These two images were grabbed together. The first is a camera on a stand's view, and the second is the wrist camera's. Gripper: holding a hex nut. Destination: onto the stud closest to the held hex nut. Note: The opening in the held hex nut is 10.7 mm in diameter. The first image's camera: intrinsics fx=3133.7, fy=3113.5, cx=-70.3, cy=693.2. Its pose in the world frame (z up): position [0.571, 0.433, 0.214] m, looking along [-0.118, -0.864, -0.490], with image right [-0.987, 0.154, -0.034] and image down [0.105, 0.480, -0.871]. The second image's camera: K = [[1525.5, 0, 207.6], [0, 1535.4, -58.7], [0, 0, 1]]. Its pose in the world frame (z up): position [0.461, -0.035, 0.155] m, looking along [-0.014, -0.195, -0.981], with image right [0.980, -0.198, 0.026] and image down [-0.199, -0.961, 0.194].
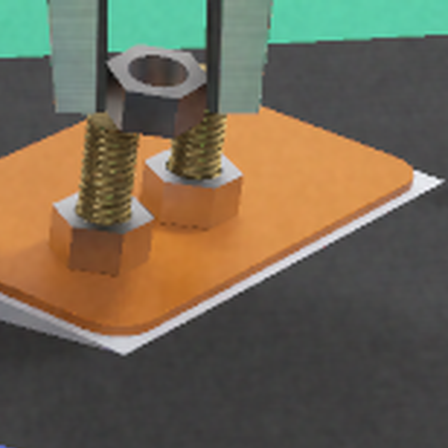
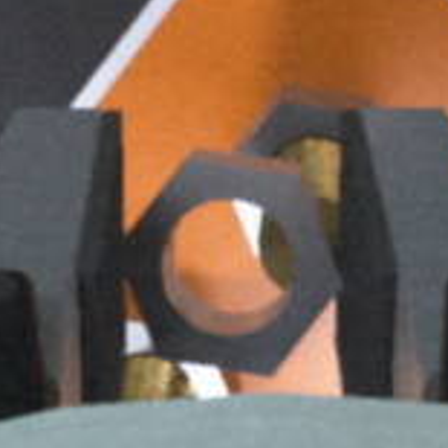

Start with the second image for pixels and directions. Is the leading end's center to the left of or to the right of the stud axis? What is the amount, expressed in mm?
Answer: left, 6.4 mm
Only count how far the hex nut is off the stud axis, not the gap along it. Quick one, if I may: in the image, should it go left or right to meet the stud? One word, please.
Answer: right
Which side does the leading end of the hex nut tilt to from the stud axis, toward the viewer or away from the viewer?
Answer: away
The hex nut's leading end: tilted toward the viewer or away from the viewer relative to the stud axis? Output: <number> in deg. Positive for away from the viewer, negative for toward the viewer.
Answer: 8
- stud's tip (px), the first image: x=114, y=116
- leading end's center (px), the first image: x=151, y=113
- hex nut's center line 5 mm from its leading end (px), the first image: x=155, y=88
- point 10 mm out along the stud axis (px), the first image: x=120, y=63
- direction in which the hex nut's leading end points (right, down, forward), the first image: [-0.08, 0.74, 0.67]
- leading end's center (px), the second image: x=236, y=249
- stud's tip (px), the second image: x=312, y=246
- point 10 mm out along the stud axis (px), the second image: x=310, y=286
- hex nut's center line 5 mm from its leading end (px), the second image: x=231, y=259
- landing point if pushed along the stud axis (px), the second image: x=237, y=244
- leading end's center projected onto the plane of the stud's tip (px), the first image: x=150, y=120
